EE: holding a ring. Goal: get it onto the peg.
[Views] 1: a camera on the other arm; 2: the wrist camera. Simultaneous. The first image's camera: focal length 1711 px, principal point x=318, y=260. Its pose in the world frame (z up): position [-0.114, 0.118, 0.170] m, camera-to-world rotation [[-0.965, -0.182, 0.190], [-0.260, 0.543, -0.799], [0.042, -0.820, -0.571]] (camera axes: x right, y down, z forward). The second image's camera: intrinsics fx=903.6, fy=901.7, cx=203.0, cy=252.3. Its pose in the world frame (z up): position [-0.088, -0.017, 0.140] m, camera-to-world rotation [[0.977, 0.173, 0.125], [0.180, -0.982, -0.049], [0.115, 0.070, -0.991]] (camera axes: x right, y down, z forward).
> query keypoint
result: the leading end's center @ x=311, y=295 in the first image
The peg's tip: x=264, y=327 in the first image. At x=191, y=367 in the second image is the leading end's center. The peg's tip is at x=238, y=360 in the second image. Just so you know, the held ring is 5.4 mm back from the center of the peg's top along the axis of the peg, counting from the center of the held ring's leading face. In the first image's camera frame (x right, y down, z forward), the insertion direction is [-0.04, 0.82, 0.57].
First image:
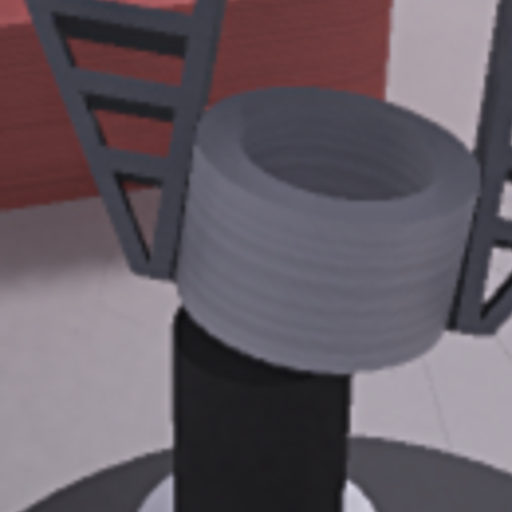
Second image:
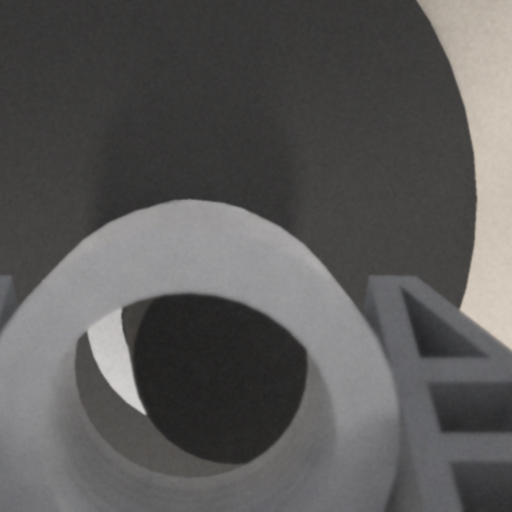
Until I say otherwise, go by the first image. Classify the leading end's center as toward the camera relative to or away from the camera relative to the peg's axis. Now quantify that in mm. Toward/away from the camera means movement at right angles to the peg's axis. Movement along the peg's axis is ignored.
Toward, 1 mm
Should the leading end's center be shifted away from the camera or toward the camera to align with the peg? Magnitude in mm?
Away, 1 mm
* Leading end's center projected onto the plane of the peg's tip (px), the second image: x=185, y=356
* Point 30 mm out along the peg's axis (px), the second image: x=308, y=446
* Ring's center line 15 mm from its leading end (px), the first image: x=334, y=177
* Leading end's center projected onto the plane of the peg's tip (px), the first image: x=309, y=333
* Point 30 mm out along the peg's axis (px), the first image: x=271, y=95
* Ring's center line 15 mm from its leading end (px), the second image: x=188, y=422
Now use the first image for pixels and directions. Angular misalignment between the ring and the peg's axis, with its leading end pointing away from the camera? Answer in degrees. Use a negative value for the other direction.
-4
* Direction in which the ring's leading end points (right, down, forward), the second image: [0.00, -0.16, 0.99]
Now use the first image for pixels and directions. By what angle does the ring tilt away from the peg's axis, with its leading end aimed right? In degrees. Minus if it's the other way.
-7
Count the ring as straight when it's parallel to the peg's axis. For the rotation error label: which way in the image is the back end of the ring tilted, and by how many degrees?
Right, 7°
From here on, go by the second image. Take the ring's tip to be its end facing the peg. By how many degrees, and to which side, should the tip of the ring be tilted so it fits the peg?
7° to the left
